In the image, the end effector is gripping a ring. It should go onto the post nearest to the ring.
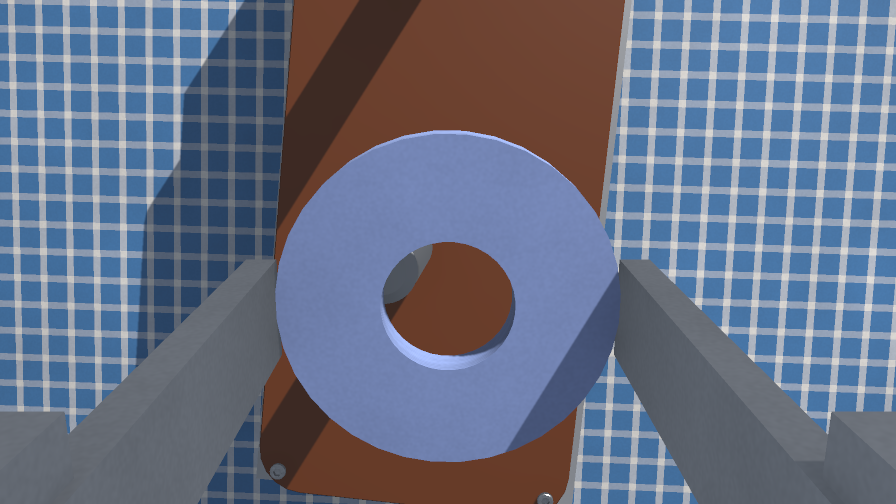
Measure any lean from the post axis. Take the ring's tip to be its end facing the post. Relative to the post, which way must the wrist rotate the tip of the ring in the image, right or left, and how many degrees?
Right, 2 degrees
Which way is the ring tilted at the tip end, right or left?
Left
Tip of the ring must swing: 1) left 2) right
2
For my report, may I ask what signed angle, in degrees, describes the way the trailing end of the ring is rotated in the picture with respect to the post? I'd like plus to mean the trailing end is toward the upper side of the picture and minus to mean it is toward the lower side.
-9°
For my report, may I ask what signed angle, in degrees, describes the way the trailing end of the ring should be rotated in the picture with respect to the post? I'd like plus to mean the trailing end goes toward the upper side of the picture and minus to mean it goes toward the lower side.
+9°
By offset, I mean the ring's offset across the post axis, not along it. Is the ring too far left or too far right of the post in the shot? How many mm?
Right, 12.1 mm
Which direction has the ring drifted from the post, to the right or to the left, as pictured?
It has drifted to the right.
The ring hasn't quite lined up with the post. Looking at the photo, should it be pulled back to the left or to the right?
It should be pulled back to the left.
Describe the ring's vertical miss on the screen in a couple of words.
Too far down
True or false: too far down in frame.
True
